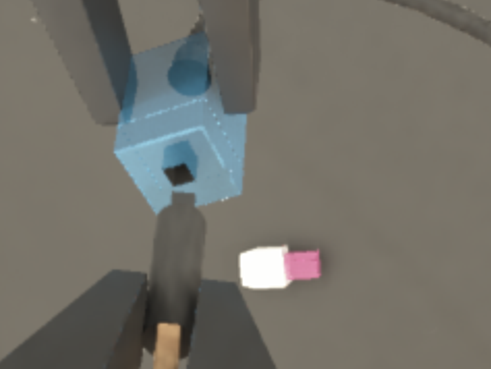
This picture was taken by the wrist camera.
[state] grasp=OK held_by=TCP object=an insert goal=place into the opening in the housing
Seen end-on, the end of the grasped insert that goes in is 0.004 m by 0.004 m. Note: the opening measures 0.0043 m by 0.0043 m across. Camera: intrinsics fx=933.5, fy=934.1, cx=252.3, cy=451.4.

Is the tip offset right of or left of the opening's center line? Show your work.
Tip at [183, 200], opening at [179, 175]
Gap along the axis ≈ 3.9 mm
Pushed straight in, it lands at [185, 183]
Its miss has a component of 7.1 px right
Scale that way ≈ 5.95 px/mm
Offset = 7.1 / 5.95 = 1.2 mm
Answer: right
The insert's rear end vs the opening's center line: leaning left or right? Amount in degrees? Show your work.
Tip at [183, 200]
30 mm back along its center line: [168, 346]
If it were straight, that would be at [168, 346]
The difference has a component of 0.0 px left
At about 6.6 px/mm, that's 0.0 / 6.6 = 0.0 mm
Its rear end leans asin(0.0 / 30) = 0° that way
Answer: 0°
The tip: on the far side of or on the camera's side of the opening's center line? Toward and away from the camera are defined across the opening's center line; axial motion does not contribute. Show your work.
Tip at [183, 200], opening at [179, 175]
Gap along the axis ≈ 3.9 mm
Pushed straight in, it lands at [185, 183]
Its miss has a component of 7.3 px away from the camera
Scale that way ≈ 4.33 px/mm
Offset = 7.3 / 4.33 = 1.7 mm
Answer: far side
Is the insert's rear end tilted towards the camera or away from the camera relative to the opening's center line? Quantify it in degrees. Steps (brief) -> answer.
If it were straight, the insert would be seen about 46° from end-on
It's seen about 46° from end-on
Its rear end leans 46 - 46 = 0°
Answer: 0°
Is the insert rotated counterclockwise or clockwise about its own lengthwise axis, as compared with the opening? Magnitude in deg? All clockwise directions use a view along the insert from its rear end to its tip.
Hard to tell from this view: probably between 37° clockwise and 9° clockwise. A closer look or another angle would help.
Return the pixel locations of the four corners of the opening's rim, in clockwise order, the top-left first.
[161, 169], [184, 162], [196, 180], [173, 187]
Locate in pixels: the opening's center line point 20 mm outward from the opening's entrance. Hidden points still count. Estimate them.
[169, 267]
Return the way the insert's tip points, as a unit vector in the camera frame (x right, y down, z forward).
[0.04, -0.87, 0.48]
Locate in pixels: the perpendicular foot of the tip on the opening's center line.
[177, 192]
